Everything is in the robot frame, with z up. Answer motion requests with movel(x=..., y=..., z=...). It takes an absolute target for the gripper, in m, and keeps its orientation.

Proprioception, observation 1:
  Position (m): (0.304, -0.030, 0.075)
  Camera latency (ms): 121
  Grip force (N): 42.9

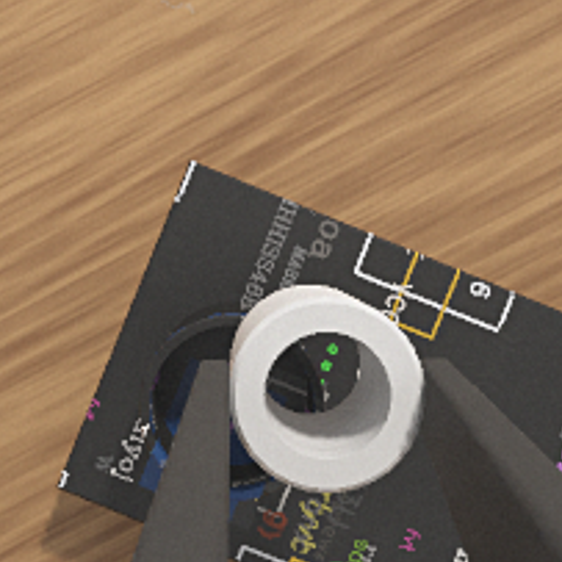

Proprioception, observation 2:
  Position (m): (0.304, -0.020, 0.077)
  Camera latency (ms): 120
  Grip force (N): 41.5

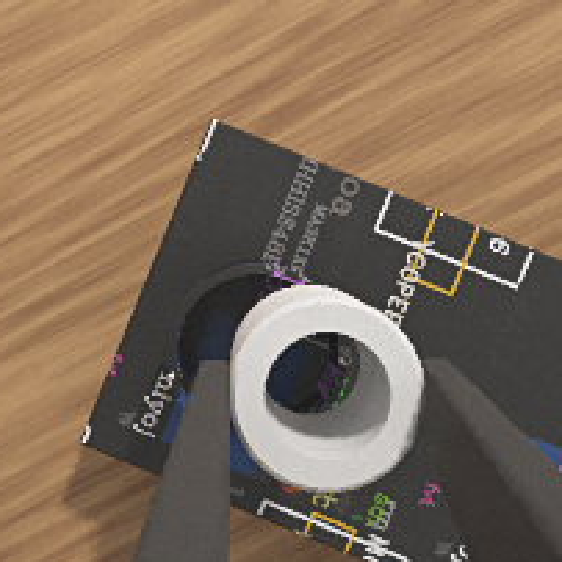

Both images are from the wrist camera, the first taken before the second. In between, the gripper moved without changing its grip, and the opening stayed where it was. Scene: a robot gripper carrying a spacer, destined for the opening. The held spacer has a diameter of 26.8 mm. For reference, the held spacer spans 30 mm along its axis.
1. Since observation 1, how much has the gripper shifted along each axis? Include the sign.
(0.000, 0.010, 0.002)
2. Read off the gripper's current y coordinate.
-0.020
